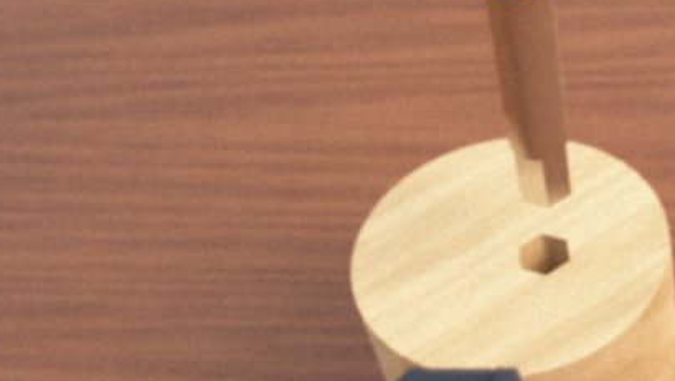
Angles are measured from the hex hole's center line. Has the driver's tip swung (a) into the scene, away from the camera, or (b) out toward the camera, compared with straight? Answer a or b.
a

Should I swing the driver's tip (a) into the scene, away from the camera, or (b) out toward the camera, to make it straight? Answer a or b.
b

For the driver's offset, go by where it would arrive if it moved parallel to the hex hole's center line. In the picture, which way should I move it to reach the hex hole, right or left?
left

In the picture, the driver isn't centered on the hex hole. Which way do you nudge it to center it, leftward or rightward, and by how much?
Leftward, 2 mm

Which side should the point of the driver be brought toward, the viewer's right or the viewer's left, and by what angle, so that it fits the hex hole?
The viewer's right, 2.5°

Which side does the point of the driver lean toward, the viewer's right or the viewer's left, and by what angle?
The viewer's left, 2.5°

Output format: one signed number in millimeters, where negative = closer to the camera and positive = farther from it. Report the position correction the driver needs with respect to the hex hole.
3

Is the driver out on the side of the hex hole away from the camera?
No
